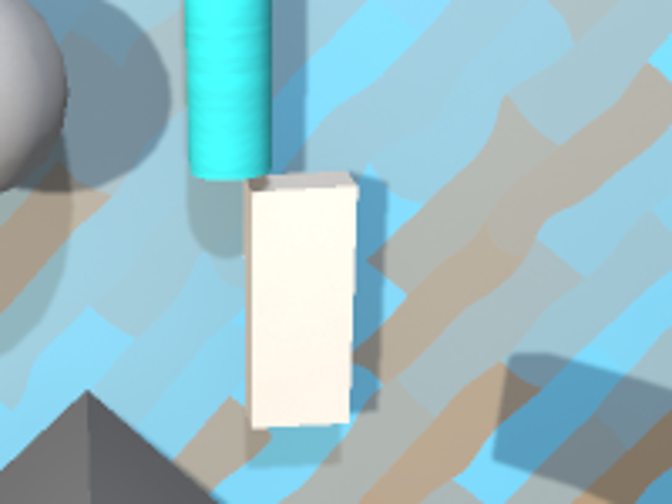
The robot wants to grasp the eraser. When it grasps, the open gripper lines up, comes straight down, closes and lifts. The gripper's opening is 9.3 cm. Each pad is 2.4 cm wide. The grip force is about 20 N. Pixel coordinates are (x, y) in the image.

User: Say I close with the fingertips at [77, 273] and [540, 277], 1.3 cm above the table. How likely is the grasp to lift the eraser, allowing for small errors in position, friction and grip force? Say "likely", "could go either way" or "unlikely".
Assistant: unlikely
